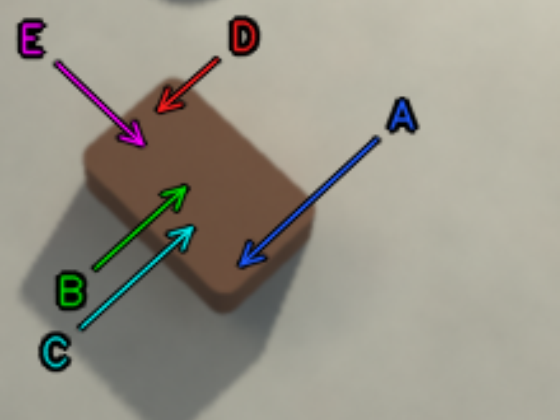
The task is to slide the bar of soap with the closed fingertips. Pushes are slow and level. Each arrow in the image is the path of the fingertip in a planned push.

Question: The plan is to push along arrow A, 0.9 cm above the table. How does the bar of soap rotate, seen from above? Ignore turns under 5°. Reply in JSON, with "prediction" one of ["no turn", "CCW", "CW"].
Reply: {"prediction": "CW"}
